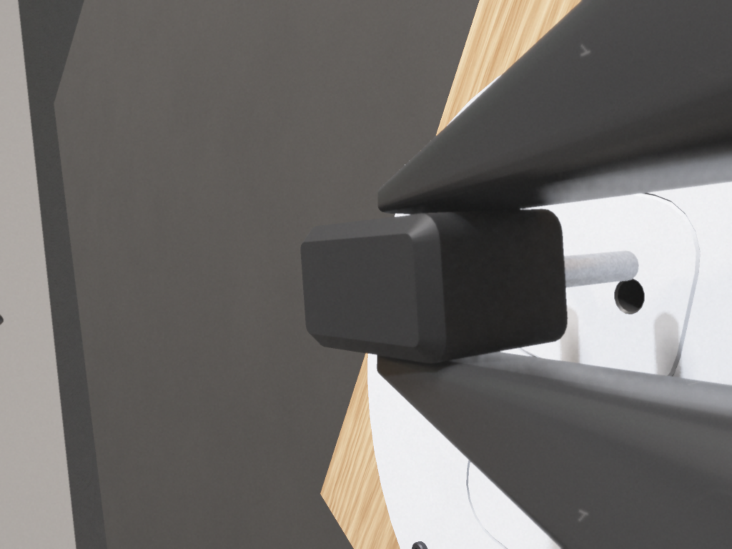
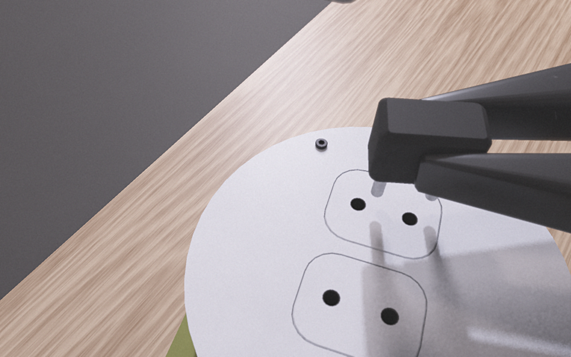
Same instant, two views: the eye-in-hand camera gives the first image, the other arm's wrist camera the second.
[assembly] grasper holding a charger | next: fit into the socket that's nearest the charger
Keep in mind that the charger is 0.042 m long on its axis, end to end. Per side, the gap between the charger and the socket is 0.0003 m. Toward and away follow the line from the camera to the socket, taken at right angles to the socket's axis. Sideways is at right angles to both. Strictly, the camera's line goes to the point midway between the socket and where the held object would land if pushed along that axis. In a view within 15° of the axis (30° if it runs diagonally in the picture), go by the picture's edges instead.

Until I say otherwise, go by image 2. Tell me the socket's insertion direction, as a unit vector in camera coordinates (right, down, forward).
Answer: [-0.03, 0.60, 0.80]

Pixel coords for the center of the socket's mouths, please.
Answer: x=383, y=211

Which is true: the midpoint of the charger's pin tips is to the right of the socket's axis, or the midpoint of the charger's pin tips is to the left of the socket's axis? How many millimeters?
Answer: right, 4 mm

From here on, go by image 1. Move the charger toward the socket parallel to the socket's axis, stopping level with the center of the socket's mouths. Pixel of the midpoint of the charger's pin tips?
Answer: x=610, y=265

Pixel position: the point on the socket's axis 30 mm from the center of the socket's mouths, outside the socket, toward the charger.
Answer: x=443, y=285

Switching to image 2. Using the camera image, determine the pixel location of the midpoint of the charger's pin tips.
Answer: x=403, y=194

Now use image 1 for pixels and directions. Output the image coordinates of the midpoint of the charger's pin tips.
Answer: x=578, y=266

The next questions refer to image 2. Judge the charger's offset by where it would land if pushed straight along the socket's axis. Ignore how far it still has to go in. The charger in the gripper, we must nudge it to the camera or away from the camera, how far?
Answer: To the camera, 4 mm.

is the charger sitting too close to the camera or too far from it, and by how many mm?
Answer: too far from the camera, 4 mm

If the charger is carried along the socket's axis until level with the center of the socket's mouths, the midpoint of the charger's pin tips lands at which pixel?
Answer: x=399, y=206

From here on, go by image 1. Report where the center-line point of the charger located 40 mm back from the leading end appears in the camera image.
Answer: x=362, y=288

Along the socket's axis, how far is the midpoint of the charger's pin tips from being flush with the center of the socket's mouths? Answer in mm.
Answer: 8 mm

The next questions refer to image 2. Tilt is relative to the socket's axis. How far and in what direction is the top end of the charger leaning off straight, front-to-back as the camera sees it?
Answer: 3.6° toward the camera

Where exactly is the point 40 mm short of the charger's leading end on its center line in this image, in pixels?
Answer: x=434, y=121

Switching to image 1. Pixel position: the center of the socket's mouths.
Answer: x=583, y=281

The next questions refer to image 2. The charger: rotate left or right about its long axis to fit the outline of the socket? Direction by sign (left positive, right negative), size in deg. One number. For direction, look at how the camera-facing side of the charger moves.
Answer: +14.1

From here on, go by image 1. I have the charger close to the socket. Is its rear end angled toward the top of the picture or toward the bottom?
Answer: Bottom

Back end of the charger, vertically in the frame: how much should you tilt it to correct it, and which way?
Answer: 3.6°, up
